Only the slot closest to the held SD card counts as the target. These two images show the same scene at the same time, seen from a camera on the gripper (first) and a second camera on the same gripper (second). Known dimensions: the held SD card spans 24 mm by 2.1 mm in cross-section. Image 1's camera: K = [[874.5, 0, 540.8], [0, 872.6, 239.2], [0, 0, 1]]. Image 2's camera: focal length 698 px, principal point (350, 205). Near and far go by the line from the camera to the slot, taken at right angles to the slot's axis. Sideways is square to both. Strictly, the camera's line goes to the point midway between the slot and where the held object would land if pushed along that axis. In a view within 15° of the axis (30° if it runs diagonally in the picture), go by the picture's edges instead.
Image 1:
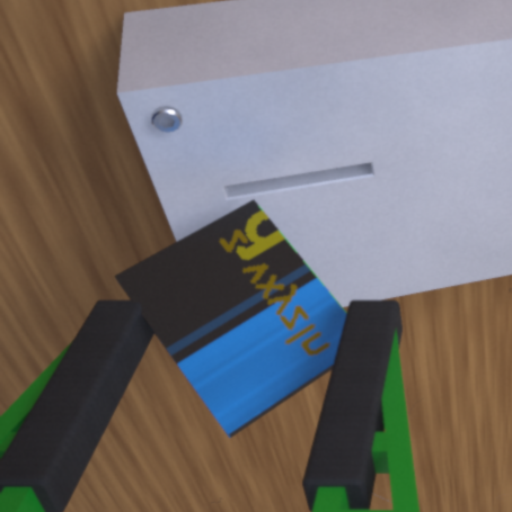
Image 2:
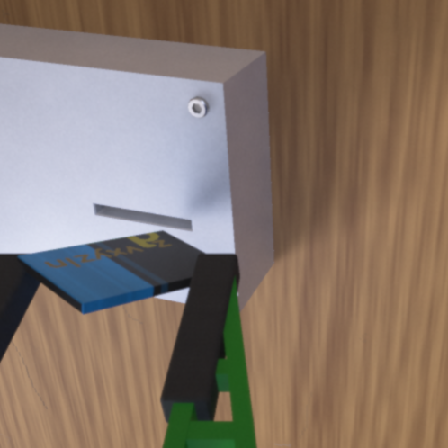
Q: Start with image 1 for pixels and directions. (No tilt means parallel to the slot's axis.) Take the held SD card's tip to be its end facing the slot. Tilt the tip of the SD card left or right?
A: Right

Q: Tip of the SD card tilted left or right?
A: Left
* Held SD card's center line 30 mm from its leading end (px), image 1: (294, 377)

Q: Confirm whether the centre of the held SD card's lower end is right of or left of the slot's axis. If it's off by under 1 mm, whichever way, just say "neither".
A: Left

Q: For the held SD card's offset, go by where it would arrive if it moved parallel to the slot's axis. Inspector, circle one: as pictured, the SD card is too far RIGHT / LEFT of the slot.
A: Left
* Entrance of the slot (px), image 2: (142, 217)

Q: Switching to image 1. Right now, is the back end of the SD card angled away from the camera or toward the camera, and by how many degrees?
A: Away from the camera, 11 degrees

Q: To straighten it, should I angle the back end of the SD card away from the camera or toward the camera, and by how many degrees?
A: Toward the camera, 11 degrees
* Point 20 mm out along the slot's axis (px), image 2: (90, 263)
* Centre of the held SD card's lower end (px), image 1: (187, 238)
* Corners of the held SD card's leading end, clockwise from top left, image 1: (113, 275), (253, 198), (255, 205), (117, 281)
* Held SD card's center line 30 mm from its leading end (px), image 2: (58, 281)
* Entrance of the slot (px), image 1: (299, 181)
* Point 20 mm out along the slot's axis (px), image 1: (311, 264)
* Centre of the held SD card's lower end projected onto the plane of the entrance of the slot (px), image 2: (216, 230)
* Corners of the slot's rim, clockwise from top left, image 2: (94, 204), (190, 220), (191, 230), (95, 214)

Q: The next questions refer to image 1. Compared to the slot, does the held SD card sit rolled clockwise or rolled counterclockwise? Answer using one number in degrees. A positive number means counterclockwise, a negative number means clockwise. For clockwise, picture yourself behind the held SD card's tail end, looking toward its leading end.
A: 0
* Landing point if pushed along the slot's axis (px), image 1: (187, 199)
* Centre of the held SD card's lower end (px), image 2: (196, 252)

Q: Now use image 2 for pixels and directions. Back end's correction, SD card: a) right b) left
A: a

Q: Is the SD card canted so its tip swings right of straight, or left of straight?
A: Right
